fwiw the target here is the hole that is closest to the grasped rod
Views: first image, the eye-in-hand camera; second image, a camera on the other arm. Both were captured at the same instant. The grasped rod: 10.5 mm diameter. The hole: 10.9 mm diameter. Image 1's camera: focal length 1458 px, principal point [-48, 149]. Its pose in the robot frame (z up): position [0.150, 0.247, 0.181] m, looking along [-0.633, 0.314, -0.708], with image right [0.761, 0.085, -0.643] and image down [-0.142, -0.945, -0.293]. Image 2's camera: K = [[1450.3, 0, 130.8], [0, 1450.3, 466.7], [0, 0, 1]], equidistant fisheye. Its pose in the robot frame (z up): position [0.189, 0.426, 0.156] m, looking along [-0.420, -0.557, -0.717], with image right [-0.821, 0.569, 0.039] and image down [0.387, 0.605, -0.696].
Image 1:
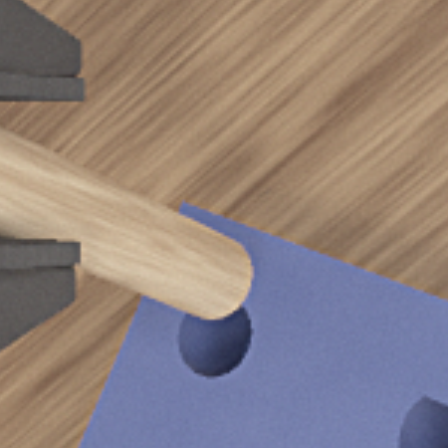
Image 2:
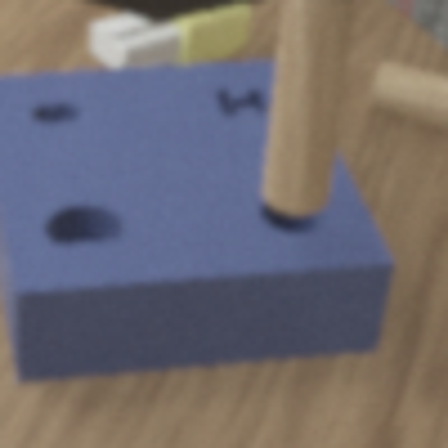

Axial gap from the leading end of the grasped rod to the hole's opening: 8.7 mm
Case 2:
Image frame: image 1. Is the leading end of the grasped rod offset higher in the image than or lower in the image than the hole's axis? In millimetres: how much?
Higher, 6.8 mm
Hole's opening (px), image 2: [293, 213]
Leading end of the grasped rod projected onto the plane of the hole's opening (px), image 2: [289, 239]
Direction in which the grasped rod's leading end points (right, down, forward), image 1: [0.64, 0.29, 0.71]
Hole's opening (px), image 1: [214, 335]
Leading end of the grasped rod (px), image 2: [295, 194]
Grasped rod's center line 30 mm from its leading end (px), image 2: [317, 26]
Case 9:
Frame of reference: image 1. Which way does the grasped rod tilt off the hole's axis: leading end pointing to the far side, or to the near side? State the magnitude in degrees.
0 degrees
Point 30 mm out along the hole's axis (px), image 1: [79, 282]
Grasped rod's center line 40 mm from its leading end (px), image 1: [17, 189]
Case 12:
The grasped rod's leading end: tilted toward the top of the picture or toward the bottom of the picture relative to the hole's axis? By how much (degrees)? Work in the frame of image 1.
0 degrees
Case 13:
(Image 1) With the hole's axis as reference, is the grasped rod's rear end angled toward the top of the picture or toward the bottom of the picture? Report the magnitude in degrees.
0 degrees
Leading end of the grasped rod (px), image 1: [214, 277]
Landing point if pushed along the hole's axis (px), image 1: [249, 293]
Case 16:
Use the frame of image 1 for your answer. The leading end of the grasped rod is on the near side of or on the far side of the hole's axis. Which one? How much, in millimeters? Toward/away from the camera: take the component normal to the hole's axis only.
Near side, 2.5 mm
